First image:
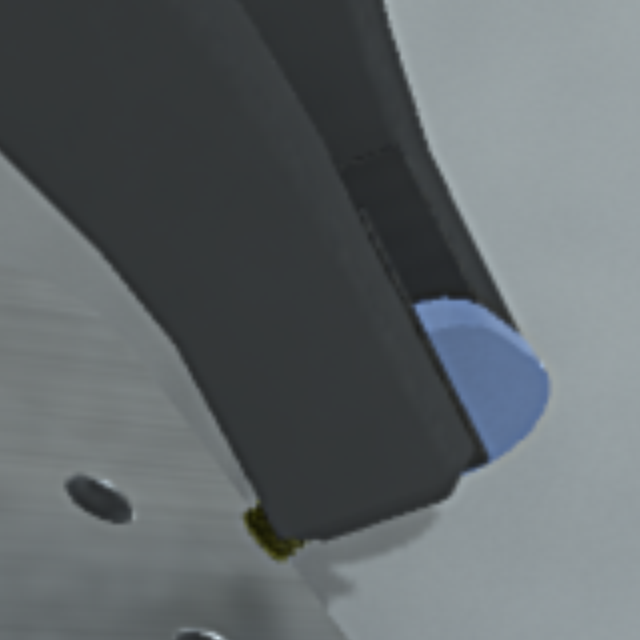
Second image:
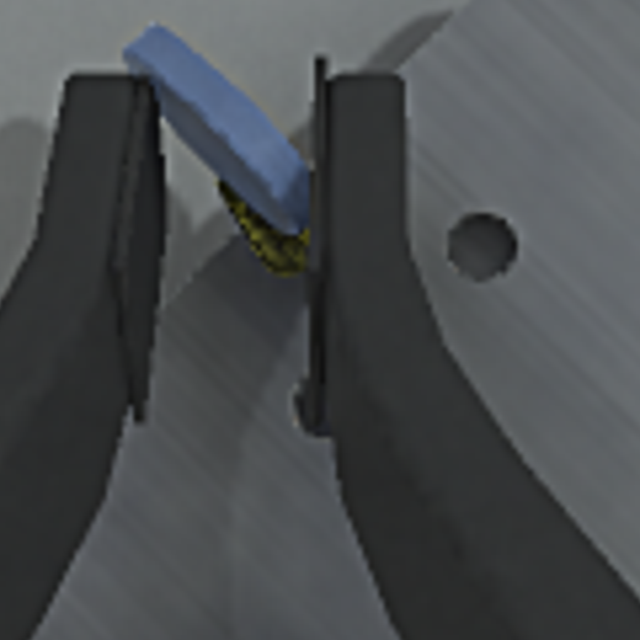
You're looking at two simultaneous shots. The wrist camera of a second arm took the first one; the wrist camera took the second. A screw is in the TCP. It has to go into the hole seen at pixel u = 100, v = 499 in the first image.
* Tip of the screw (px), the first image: (263, 538)
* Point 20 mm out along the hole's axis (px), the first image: (221, 280)
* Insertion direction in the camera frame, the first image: [-0.49, 0.78, 0.38]
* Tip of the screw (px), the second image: (290, 249)
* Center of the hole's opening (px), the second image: (325, 403)
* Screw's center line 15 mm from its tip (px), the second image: (232, 149)
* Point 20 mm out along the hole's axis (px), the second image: (292, 381)
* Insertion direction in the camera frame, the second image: [0.06, 0.12, 0.99]
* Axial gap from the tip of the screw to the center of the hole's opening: 2.4 mm
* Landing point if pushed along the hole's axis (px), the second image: (294, 254)
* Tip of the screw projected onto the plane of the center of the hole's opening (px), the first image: (248, 563)

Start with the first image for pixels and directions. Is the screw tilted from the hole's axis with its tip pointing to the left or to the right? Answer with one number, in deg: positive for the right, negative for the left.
-20

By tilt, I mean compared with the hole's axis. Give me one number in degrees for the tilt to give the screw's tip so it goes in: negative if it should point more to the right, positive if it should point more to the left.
-20°

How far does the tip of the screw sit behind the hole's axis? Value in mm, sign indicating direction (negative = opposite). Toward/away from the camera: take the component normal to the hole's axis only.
2.5

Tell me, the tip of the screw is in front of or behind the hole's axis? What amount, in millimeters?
2.5 mm behind

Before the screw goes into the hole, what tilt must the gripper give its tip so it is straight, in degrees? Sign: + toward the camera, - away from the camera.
-9°

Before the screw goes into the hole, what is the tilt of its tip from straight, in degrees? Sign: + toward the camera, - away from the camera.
+9°

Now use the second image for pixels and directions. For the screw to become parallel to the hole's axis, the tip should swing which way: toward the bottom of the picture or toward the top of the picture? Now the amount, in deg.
20° up
